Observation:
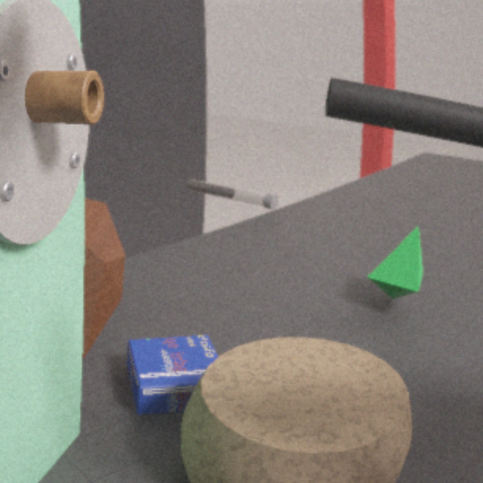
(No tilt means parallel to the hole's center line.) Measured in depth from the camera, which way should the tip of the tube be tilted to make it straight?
Away from the camera
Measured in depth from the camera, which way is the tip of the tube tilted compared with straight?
Toward the camera
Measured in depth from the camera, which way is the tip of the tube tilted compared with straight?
Toward the camera
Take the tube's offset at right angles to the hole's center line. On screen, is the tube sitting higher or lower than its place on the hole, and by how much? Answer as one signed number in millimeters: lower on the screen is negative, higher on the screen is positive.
+1.1 mm
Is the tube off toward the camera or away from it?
toward
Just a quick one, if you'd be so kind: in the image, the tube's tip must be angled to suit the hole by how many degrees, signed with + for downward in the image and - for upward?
+8.7°
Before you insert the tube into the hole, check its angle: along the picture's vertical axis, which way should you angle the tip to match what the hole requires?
Down
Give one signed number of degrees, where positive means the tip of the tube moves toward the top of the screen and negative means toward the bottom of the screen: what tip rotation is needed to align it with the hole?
-8.7
